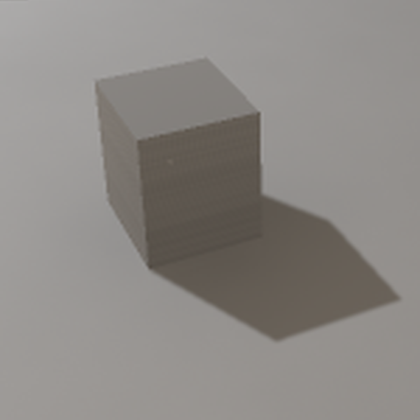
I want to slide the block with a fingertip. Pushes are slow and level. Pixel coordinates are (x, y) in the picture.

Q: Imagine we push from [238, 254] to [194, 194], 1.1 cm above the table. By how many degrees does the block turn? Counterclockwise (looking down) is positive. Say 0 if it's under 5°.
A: 0

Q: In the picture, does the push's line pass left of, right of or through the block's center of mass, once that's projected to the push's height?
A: Through it

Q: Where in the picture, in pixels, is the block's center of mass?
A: [179, 159]
